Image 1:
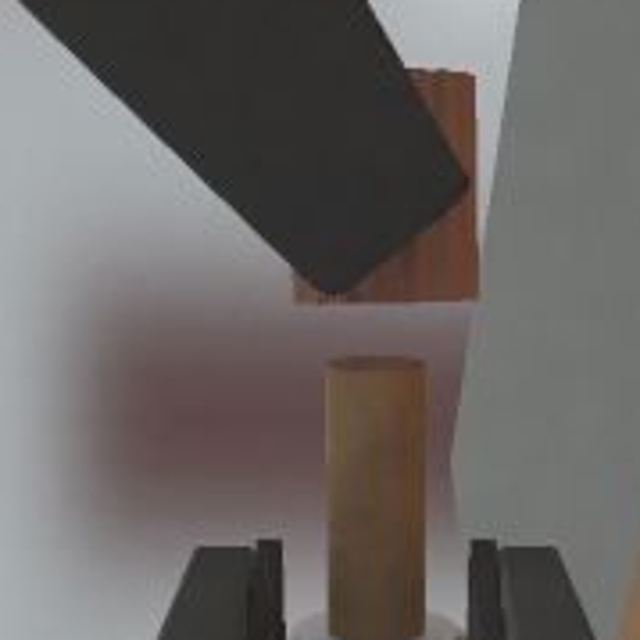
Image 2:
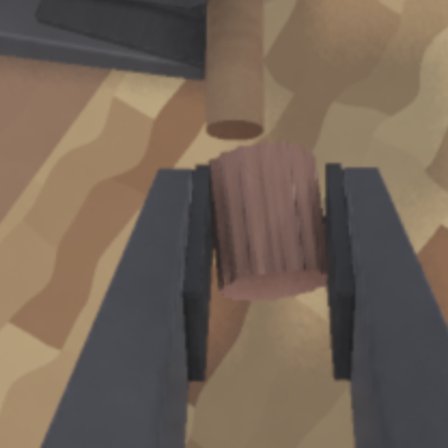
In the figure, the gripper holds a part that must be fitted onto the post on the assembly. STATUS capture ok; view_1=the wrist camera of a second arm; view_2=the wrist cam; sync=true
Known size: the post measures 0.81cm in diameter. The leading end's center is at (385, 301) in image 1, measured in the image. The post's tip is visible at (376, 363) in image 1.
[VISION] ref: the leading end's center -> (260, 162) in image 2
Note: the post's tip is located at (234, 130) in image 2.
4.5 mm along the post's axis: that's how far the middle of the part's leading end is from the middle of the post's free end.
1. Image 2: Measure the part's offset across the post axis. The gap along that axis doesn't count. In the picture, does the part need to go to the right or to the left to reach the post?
It needs to go to the left.
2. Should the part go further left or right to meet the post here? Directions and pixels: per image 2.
left
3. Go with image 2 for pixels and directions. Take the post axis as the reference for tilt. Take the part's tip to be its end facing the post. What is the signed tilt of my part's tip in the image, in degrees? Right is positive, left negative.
-7°
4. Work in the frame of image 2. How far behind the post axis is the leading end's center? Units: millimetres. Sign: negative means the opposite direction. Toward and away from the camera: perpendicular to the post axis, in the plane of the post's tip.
+0.7
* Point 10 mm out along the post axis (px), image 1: (376, 236)
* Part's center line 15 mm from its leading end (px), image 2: (273, 267)
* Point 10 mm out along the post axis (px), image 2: (234, 199)
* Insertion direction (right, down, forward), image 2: [-0.01, -0.95, 0.30]
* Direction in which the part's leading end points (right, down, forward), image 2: [-0.12, -0.94, 0.32]
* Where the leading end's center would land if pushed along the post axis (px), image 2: (260, 132)
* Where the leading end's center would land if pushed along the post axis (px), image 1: (385, 356)
